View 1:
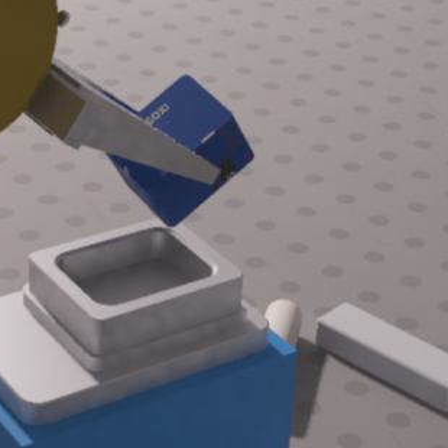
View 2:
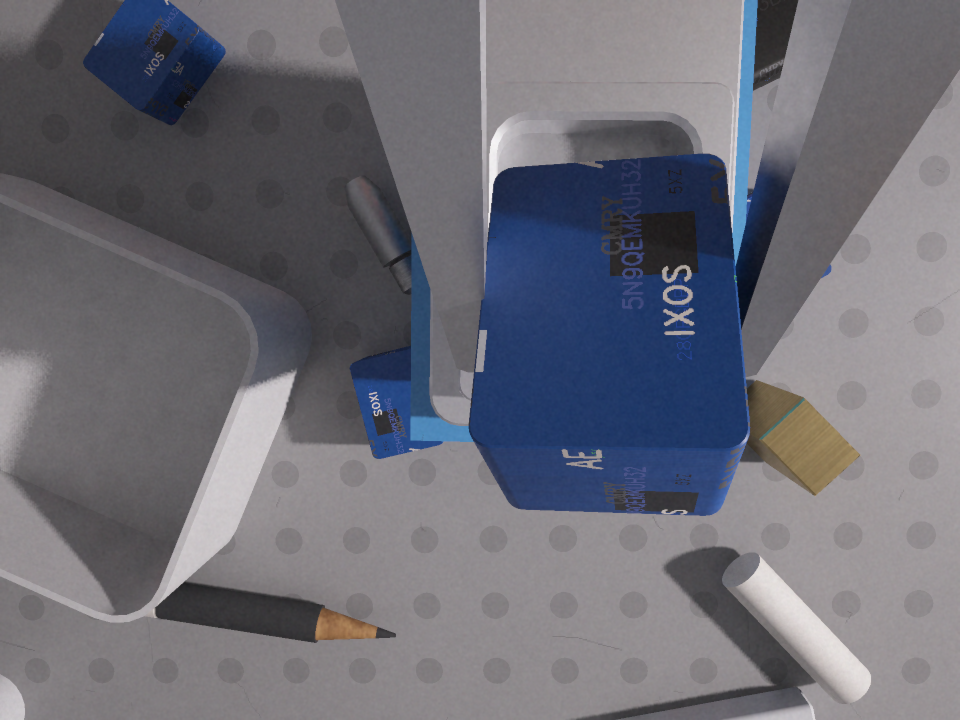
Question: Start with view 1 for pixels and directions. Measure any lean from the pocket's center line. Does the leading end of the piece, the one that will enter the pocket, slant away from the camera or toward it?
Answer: away

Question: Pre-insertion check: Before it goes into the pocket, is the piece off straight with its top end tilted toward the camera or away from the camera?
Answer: Its top end is tilted 27.7° toward the camera.

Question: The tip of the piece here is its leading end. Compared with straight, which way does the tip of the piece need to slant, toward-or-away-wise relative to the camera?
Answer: Toward the camera

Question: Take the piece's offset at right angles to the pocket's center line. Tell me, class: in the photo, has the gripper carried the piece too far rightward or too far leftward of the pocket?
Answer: It has carried it too far rightward.

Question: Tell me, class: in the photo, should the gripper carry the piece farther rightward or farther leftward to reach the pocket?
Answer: It should carry it farther leftward.

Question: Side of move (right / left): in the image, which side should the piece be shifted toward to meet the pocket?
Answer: Left

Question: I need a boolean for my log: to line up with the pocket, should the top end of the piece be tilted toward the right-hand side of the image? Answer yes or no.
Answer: yes

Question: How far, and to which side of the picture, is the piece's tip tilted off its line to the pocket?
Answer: 21.3° to the right

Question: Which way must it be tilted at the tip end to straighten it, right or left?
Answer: left

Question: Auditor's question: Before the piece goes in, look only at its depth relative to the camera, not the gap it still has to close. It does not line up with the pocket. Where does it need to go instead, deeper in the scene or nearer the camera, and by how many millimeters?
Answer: Nearer the camera, 10.9 mm

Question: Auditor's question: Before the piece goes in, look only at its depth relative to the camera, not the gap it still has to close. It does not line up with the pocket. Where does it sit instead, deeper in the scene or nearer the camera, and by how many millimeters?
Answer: Deeper in the scene, 10.9 mm

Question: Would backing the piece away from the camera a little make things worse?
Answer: Yes
